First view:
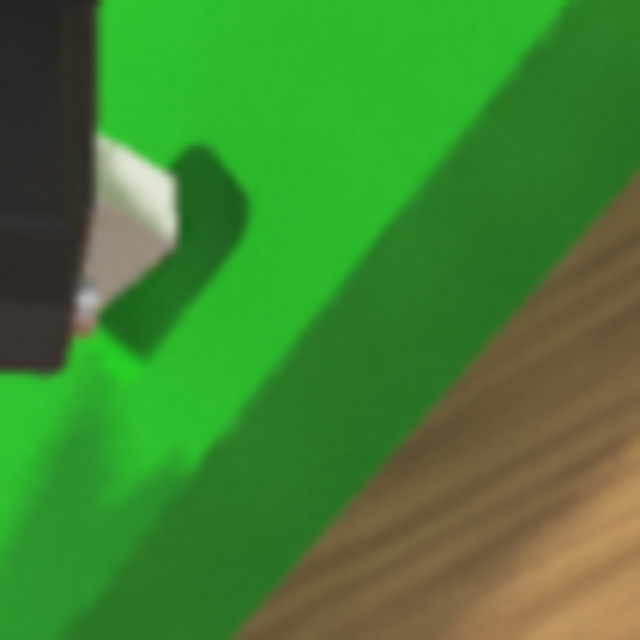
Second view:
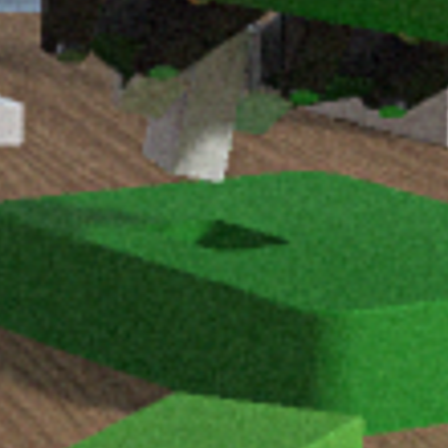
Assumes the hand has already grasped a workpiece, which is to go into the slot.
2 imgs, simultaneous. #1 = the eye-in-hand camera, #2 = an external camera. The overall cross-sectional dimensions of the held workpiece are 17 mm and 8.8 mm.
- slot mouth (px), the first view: [158, 263]
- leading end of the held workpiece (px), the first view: [112, 263]
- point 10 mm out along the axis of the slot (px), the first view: [81, 233]
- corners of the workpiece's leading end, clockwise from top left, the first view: [53, 278], [172, 176], [177, 246], [53, 348]
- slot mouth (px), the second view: [217, 234]
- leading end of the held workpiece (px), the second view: [181, 168]
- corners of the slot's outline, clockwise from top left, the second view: [136, 226], [213, 217], [299, 243], [220, 252]
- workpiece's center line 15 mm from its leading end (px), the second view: [200, 77]
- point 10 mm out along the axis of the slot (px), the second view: [218, 174]
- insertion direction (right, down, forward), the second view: [-0.03, 0.97, 0.24]
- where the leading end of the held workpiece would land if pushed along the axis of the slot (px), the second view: [179, 242]
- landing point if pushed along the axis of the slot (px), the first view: [208, 299]
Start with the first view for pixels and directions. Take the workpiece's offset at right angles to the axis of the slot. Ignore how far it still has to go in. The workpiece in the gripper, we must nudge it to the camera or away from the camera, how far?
Away from the camera, 9.2 mm.
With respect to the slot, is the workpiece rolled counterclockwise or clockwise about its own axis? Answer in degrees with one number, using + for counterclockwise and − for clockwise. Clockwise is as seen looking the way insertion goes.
-18
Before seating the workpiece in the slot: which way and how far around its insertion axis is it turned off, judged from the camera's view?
clockwise 18°
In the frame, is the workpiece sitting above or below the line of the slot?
Below
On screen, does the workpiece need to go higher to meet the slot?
Yes
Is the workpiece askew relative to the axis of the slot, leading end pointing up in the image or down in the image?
down
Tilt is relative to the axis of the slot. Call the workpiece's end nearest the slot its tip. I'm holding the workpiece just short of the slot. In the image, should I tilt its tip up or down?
Up
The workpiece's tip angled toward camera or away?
toward
